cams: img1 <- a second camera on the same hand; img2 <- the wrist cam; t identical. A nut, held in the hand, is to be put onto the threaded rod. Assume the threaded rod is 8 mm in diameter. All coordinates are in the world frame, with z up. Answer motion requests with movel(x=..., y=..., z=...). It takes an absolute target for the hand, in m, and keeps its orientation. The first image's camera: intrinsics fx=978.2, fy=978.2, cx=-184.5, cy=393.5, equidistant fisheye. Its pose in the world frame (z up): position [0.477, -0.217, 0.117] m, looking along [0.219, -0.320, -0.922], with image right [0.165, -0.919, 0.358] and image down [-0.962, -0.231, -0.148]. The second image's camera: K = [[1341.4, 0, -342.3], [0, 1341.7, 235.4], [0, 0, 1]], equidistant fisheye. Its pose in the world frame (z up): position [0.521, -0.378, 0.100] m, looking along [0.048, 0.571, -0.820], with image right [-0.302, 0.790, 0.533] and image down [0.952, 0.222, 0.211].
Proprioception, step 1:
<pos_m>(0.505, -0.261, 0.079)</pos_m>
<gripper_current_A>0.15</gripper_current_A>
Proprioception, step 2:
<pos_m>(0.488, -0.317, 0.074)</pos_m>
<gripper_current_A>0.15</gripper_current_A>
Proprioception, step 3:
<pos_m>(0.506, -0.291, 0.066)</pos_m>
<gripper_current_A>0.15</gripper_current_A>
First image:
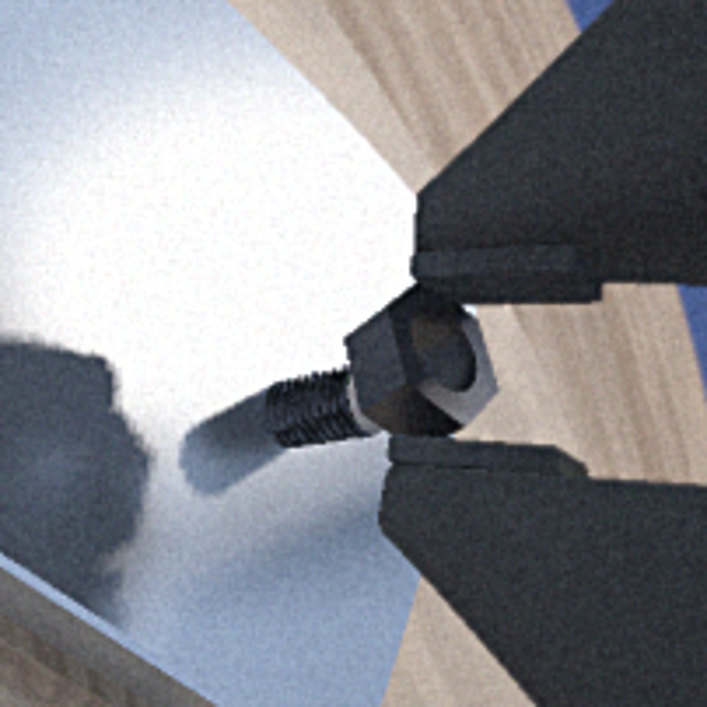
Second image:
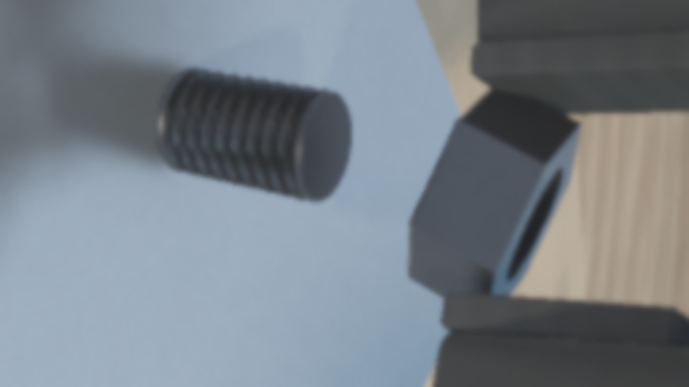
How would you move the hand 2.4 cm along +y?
movel(x=0.506, y=-0.267, z=0.066)

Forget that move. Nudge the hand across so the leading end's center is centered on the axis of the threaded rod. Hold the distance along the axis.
movel(x=0.507, y=-0.296, z=0.066)

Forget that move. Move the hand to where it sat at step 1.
movel(x=0.505, y=-0.261, z=0.079)
